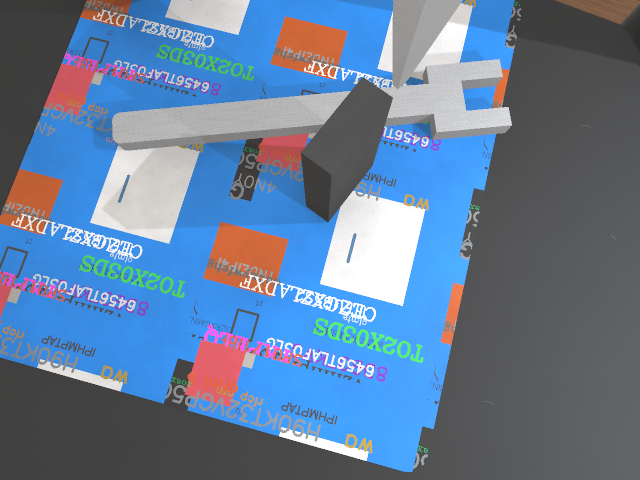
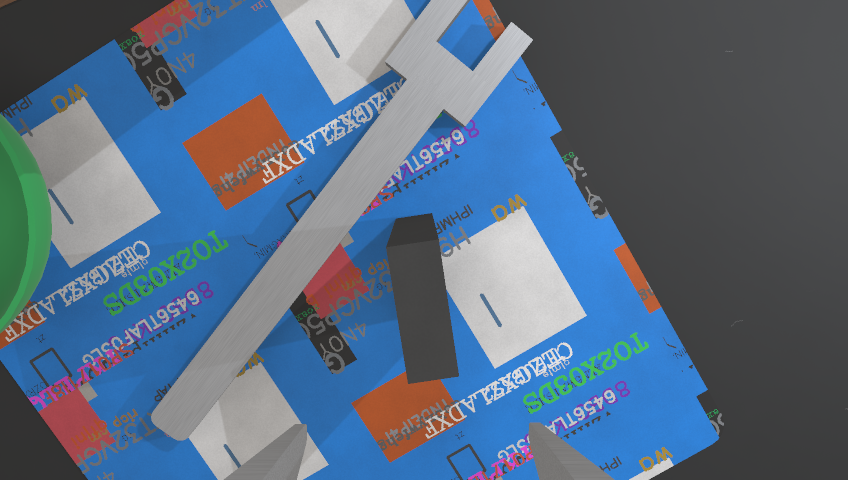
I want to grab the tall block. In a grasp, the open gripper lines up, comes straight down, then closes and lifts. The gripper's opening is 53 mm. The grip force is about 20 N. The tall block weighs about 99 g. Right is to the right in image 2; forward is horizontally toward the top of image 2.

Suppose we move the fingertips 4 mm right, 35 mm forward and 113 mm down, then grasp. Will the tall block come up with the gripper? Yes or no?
Yes
